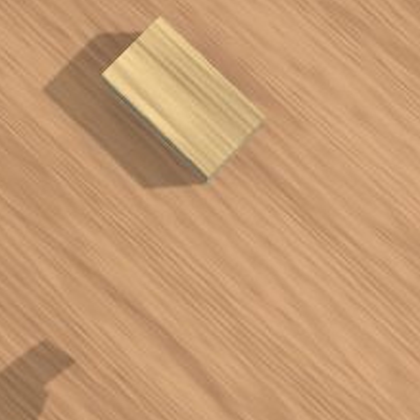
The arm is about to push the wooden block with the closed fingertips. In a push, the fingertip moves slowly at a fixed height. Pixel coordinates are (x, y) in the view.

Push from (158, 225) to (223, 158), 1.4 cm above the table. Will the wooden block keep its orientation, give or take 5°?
No.
